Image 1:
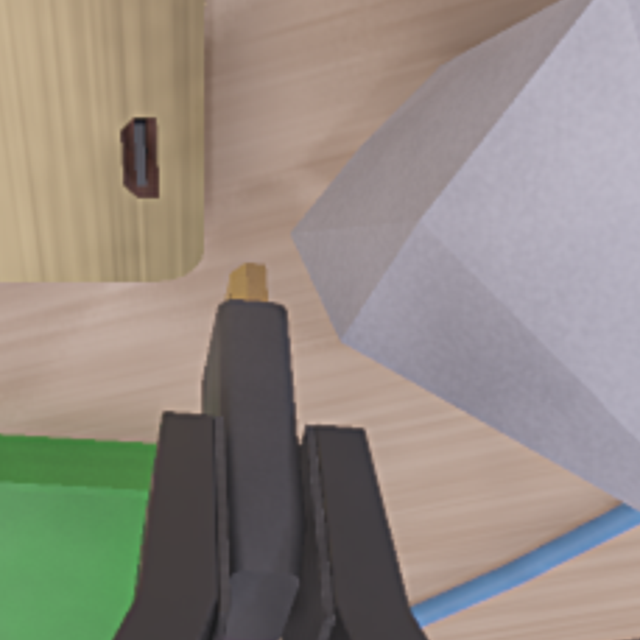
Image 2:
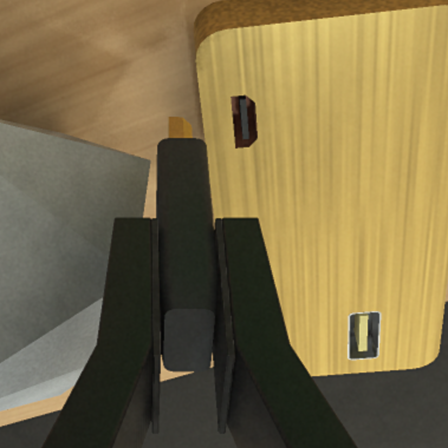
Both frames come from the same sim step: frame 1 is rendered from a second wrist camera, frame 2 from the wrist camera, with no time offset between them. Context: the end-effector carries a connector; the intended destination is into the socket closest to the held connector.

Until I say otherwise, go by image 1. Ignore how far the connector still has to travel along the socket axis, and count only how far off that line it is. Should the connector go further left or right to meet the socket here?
left
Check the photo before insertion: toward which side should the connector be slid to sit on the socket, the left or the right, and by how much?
The left, 14.0 mm
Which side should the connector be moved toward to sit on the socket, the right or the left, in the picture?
left
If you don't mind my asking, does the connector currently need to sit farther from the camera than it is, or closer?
closer
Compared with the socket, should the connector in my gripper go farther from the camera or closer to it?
It should go closer to the camera.
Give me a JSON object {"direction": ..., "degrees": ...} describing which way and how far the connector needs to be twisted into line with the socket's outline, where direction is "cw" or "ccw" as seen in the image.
{"direction": "ccw", "degrees": 8}
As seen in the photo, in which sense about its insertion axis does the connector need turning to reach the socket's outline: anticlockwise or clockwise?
anticlockwise
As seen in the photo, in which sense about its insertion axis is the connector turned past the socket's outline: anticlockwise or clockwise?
clockwise
